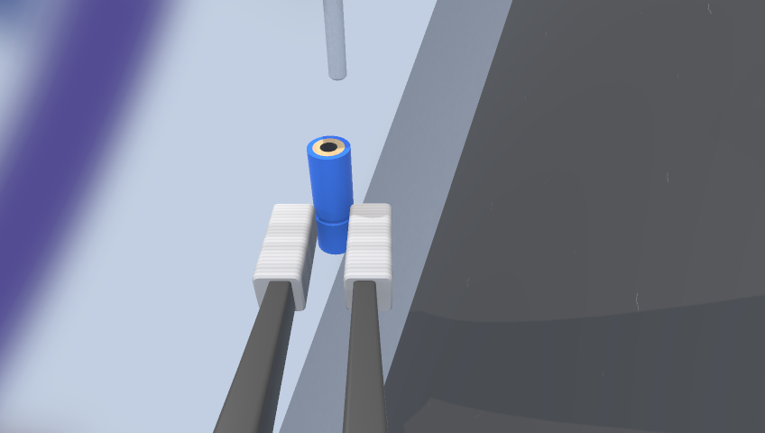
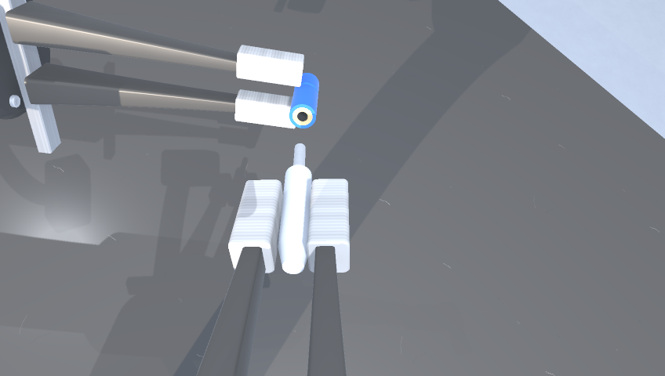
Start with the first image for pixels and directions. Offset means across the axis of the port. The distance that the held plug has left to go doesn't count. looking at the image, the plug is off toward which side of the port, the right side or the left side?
the right side
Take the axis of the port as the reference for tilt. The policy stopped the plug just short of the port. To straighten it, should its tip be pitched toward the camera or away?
Its tip should be pitched away from the camera.
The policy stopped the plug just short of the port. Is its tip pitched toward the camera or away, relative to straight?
Its tip is pitched toward the camera.
